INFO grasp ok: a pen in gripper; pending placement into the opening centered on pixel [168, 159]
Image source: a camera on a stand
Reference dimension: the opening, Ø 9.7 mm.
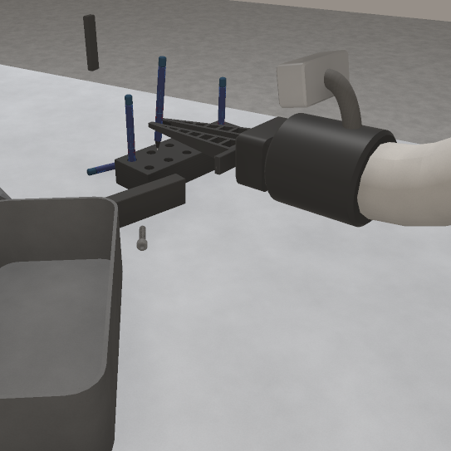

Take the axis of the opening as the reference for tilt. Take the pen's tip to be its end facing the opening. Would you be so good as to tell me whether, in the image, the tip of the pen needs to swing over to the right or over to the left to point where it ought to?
It needs to swing 5° over to the right.
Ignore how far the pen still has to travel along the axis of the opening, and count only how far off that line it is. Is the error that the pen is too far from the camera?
Yes
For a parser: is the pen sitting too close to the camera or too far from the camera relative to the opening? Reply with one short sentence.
It is too far from the camera.
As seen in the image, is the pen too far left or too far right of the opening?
Too far left
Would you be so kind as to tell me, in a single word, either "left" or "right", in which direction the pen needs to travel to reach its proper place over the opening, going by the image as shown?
right
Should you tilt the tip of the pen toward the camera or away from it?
away
